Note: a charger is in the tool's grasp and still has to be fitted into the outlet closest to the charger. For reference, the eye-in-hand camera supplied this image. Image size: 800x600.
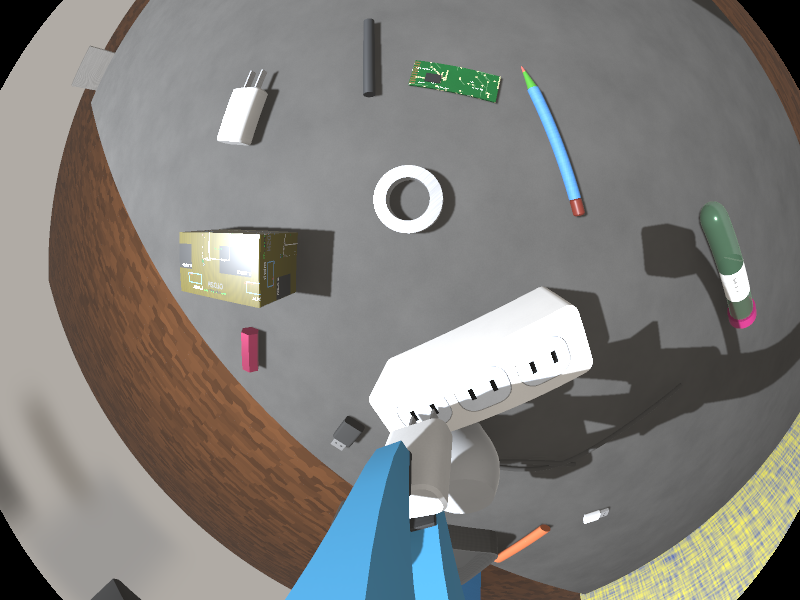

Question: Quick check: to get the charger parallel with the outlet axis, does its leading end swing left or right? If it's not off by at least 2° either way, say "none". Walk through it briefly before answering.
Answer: Leading end at [424, 417]
30 mm back along its center line: [417, 450]
If it were straight, that would be at [417, 454]
The difference has a component of 1.3 px left
At about 2.13 px/mm, that's 1.3 / 2.13 = 0.6 mm
Its back end leans asin(0.6 / 30) = 1° that way, so its leading end points right
=> none
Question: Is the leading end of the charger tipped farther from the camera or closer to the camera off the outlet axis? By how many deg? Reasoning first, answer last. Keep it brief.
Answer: If it were straight, the charger would be seen about 38° from end-on
It's seen about 34° from end-on
Its back end leans 38 - 34 = 4° closer to the camera, so its leading end points farther from the camera
=> 4° farther
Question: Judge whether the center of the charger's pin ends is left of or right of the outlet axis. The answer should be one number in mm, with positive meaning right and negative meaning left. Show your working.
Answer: Leading end at [424, 417], outlet at [424, 412]
Gap along the axis ≈ 3.6 mm
Pushed straight in, it lands at [425, 413]
Its miss has a component of 1.3 px right
Scale that way ≈ 1.76 px/mm
Offset = 1.3 / 1.76 = 0.7 mm
=> 0.7
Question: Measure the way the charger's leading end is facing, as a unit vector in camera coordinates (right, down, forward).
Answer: [0.19, -0.16, 0.97]
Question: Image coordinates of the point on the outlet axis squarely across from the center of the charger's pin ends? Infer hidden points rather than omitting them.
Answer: [423, 416]
